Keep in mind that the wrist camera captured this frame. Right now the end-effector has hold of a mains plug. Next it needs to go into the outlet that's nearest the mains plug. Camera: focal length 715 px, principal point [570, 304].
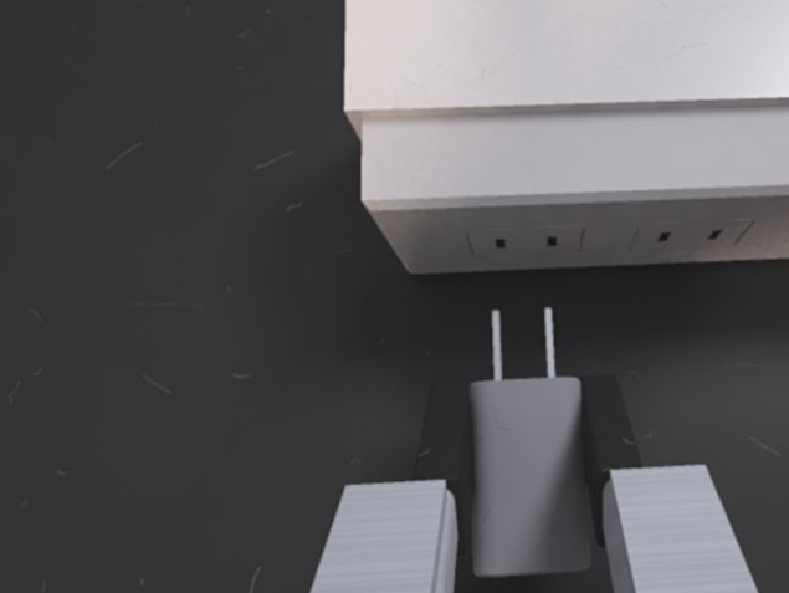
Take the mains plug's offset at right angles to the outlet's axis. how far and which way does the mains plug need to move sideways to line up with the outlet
1.8 mm right
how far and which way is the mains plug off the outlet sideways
1.8 mm left
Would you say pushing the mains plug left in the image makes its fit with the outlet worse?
Yes
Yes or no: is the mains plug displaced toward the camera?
No
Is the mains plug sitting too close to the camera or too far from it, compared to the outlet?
Too far
